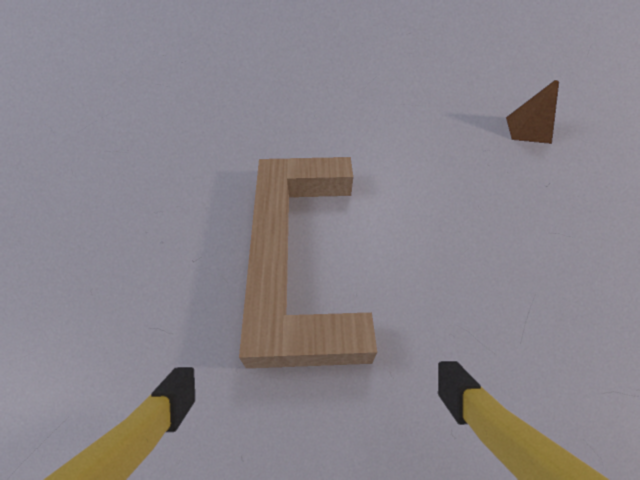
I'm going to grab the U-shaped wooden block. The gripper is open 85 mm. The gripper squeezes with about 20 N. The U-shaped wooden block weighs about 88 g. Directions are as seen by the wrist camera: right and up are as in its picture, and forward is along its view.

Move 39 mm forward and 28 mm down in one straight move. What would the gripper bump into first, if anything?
Nothing
